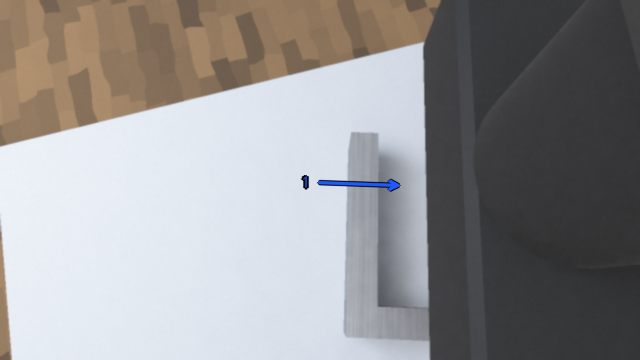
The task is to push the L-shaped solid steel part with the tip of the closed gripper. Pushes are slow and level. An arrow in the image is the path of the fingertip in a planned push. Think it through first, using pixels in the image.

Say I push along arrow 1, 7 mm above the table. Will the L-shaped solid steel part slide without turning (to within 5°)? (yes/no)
Center of mass: [370, 253]
Path: [319, 182] to [397, 185]
Looking along the push, its line passes 42 mm left of the center of mass.
Pushing on the left turns it clockwise.
Answer: no
